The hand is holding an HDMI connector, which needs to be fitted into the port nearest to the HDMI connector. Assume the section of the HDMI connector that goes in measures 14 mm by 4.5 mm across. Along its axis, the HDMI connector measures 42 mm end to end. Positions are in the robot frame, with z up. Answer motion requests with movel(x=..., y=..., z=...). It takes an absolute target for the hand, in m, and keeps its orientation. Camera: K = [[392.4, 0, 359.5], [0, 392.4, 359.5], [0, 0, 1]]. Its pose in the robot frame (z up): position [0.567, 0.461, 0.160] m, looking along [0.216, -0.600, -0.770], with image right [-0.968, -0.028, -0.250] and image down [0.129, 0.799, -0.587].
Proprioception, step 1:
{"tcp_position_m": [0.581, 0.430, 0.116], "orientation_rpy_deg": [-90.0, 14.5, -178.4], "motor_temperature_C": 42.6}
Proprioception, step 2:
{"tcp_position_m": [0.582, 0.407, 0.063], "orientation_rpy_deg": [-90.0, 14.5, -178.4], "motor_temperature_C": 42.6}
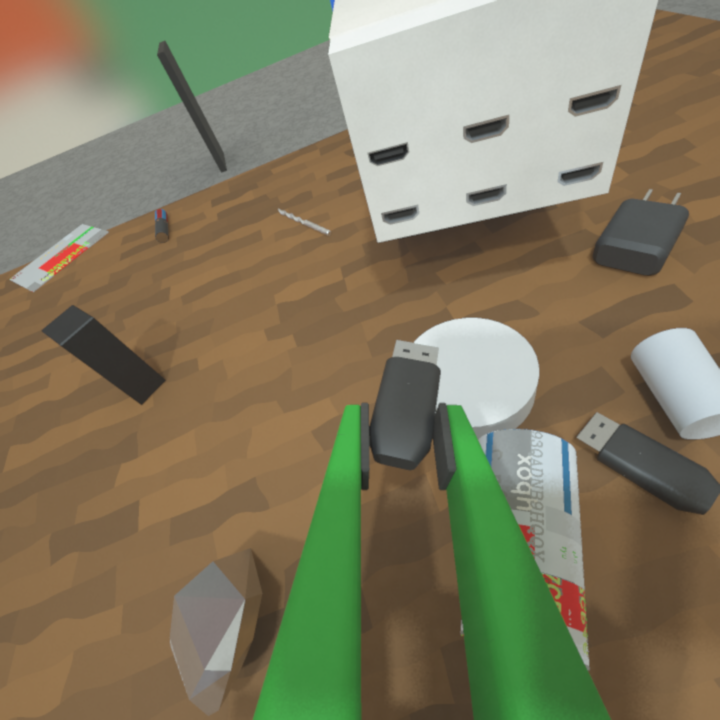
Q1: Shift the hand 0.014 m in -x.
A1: movel(x=0.568, y=0.407, z=0.063)
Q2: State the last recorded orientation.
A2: [-90.0, 14.5, -178.4]
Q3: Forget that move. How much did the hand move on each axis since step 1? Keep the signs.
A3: [0.001, -0.023, -0.053]
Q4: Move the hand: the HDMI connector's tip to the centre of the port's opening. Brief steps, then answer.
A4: Now at [0.582, 0.407, 0.063]
Move by [0.002, -0.071, 0.004]
x: 0.582 + 0.002 = 0.584
y: 0.407 - 0.071 = 0.336
z: 0.063 + 0.004 = 0.067
Final answer: movel(x=0.584, y=0.336, z=0.067)
